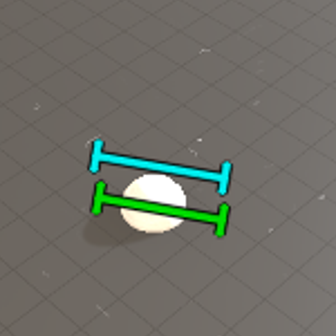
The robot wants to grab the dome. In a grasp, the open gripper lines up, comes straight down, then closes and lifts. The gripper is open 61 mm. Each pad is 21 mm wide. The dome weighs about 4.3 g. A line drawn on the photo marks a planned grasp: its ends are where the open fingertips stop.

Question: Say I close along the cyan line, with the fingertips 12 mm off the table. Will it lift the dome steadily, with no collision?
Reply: No
